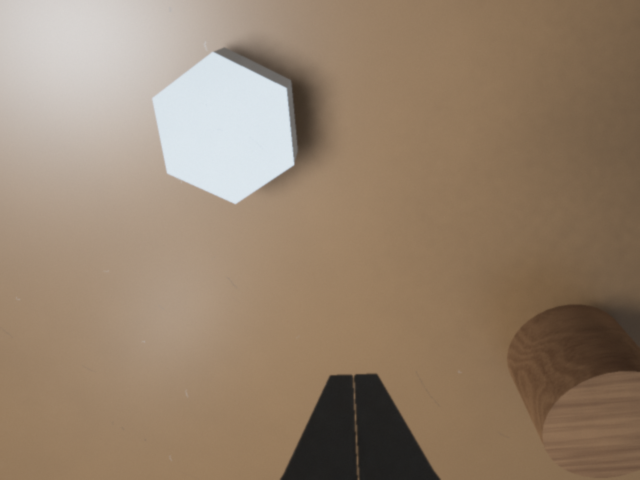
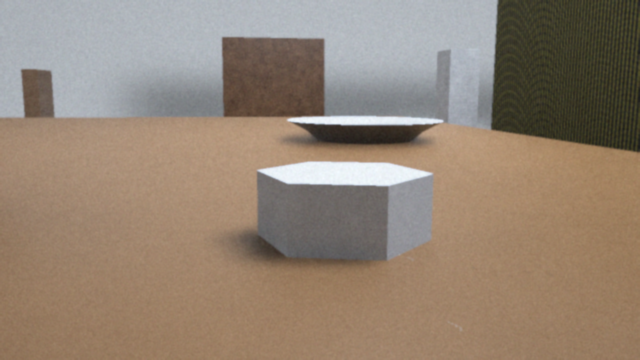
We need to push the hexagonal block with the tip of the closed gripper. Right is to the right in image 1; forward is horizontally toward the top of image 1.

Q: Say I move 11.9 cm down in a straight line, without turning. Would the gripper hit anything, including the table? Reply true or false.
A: false
